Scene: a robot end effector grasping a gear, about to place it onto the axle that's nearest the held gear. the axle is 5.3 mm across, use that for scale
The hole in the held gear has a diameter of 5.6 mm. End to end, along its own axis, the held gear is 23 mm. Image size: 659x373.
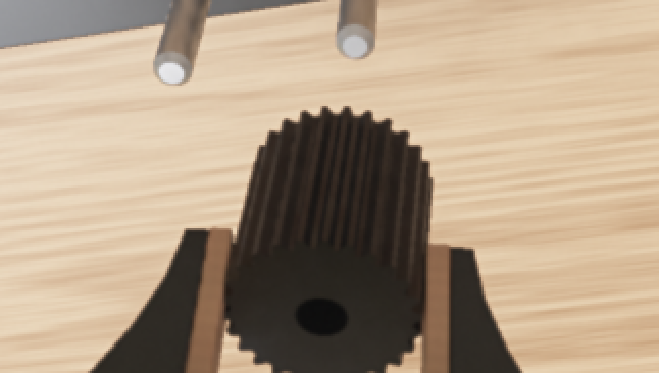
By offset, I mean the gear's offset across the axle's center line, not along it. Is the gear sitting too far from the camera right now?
Yes
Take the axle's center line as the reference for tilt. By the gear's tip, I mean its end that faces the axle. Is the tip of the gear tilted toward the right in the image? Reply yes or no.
yes
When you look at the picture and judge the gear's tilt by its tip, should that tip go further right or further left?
The tip should go further left.
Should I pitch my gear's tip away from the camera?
Yes.
